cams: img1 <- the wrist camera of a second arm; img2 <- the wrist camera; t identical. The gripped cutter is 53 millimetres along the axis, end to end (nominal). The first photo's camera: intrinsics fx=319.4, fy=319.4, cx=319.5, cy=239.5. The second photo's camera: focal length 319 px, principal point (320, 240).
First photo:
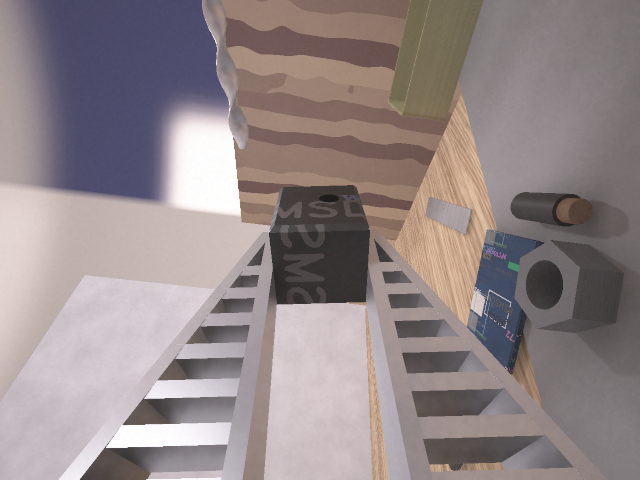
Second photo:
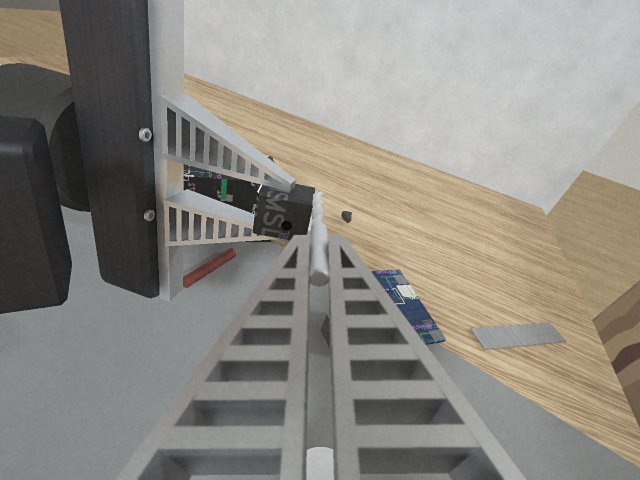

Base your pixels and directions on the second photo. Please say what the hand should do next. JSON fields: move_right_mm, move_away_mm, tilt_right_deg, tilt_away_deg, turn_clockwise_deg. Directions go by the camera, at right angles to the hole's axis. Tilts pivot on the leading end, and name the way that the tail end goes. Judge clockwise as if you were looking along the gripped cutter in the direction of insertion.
{"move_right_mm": -9.4, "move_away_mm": 18.2, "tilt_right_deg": -1, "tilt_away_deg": 4, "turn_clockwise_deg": 0}
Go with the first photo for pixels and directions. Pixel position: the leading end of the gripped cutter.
(243, 147)
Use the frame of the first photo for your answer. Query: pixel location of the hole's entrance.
(329, 198)
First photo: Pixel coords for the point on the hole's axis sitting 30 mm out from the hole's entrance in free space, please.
(327, 25)
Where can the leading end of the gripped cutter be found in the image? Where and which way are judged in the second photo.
(318, 194)
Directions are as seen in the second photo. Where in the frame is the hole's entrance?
(286, 225)
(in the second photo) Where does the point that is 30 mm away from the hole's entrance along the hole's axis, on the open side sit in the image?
(275, 270)
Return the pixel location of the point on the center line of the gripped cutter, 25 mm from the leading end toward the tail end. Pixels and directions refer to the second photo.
(318, 222)
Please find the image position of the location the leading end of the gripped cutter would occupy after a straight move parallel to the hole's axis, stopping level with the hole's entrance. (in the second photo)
(319, 185)
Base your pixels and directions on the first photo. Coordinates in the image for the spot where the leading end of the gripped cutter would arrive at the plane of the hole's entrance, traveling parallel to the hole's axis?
(248, 185)
